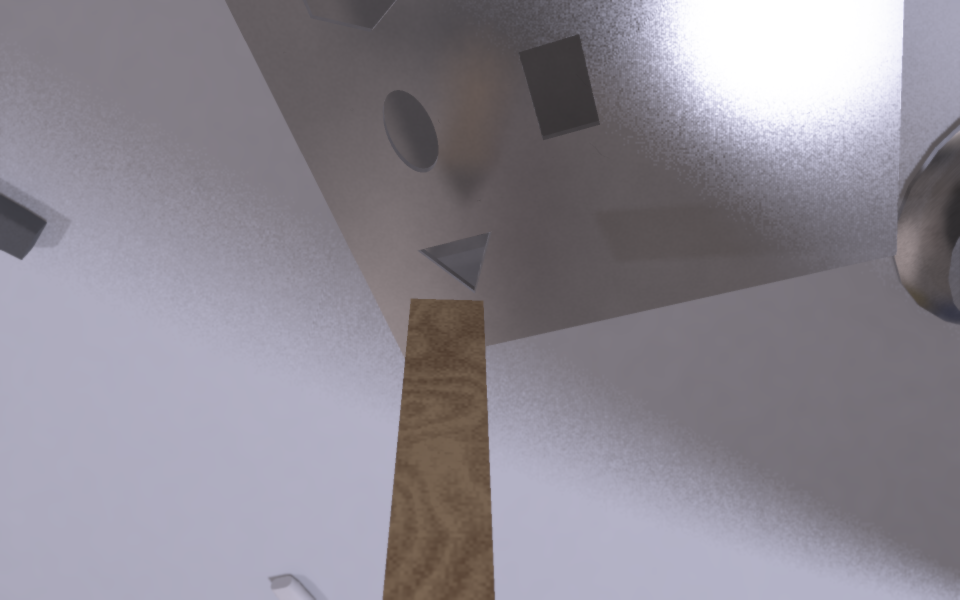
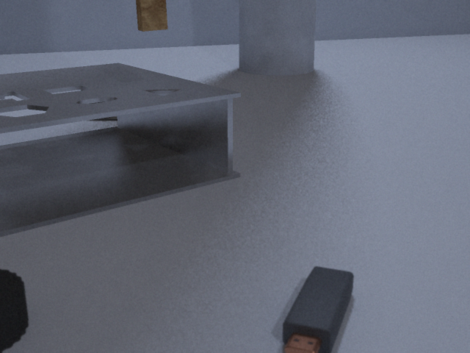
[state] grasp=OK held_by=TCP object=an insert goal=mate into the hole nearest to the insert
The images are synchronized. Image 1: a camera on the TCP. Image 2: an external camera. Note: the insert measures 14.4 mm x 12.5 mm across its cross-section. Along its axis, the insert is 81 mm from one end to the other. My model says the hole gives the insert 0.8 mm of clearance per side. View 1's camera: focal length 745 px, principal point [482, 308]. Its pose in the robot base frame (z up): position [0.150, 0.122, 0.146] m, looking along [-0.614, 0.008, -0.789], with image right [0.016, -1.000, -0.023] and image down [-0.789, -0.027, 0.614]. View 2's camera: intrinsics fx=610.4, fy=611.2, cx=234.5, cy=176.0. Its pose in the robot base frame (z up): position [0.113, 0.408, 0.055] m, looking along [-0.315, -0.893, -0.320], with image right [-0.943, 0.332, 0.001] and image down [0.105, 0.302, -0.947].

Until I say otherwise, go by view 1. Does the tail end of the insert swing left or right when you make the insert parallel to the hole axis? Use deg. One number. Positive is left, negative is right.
2.5

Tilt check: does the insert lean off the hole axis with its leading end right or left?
Left

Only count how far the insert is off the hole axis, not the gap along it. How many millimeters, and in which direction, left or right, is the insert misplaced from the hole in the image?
2 mm, left

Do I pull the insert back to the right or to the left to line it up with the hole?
right

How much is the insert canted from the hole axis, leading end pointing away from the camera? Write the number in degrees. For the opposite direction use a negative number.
1.4

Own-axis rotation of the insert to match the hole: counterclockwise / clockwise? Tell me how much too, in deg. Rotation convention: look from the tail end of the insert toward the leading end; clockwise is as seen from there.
Counterclockwise, 20.4°

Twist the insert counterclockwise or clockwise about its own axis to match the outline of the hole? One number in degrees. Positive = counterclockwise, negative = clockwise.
20.4

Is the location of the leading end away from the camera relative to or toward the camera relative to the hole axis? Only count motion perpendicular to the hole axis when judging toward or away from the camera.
Toward

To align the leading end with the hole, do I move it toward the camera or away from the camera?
Away
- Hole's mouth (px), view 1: [461, 259]
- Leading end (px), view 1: [446, 316]
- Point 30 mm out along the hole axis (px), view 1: [454, 341]
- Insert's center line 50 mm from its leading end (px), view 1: [441, 521]
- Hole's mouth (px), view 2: [162, 91]
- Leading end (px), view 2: [149, 30]
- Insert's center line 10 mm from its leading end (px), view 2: [147, 7]
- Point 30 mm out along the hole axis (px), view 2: [160, 26]
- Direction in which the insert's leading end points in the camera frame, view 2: [0.03, 0.96, 0.29]
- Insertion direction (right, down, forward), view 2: [0.00, 0.95, 0.32]
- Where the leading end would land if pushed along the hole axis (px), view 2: [152, 93]
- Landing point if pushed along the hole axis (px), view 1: [454, 239]
